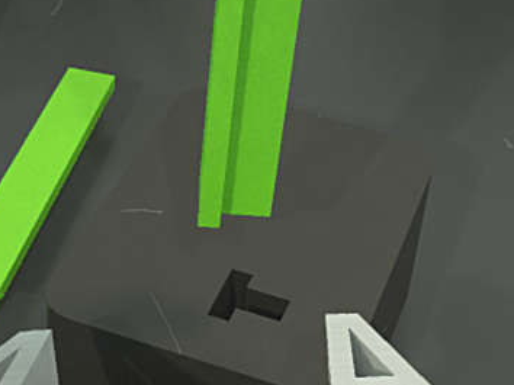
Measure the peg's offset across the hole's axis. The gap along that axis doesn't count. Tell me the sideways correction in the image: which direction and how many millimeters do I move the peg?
Right, 3.7 mm
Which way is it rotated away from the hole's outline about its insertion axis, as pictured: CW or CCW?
CCW
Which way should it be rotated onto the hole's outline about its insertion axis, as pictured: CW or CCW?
CW
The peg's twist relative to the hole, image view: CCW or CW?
CCW
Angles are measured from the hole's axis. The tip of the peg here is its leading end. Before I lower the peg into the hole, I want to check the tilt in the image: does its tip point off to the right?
No
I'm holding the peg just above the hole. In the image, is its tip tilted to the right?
No
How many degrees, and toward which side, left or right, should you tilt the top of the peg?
2.2 degrees, left
